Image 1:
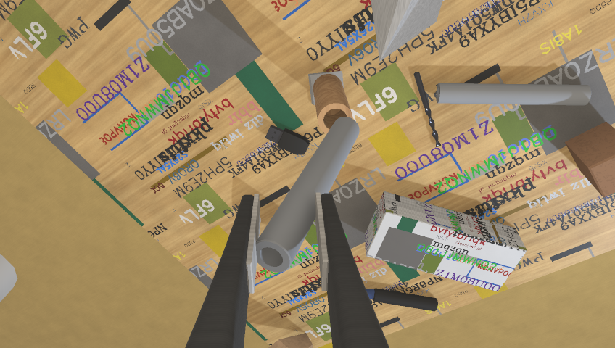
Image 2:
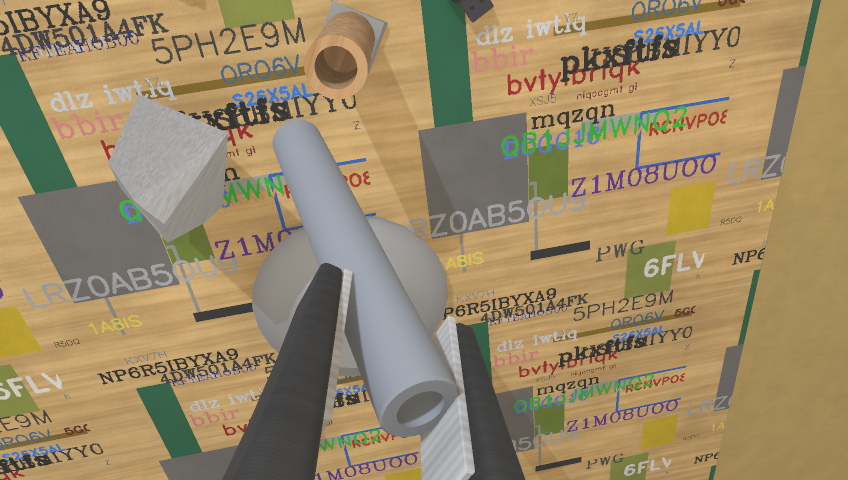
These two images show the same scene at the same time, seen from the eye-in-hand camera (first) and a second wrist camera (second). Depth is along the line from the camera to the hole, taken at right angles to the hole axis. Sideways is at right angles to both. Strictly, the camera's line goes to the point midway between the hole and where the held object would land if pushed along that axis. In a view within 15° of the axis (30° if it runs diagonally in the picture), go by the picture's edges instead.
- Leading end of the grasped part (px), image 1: (346, 129)
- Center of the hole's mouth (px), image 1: (335, 119)
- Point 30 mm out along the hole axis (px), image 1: (340, 139)
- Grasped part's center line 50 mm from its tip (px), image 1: (318, 175)
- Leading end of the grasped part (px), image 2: (297, 142)
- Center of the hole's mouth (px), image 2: (335, 68)
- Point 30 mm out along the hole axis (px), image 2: (326, 88)
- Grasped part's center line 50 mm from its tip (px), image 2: (338, 232)
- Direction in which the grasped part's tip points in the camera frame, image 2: [-0.36, -0.56, 0.75]
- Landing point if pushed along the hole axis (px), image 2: (317, 101)
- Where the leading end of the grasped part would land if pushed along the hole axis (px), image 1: (337, 98)

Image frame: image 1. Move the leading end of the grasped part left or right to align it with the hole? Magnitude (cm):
Left, 0.5 cm

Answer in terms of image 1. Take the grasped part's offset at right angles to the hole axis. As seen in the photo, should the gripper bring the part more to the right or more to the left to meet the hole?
It should bring it more to the left.

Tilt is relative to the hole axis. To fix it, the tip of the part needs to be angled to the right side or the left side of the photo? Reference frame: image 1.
It needs to be angled to the left side.

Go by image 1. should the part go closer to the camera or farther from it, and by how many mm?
farther from the camera, 14 mm

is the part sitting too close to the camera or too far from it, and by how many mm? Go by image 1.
too close to the camera, 14 mm
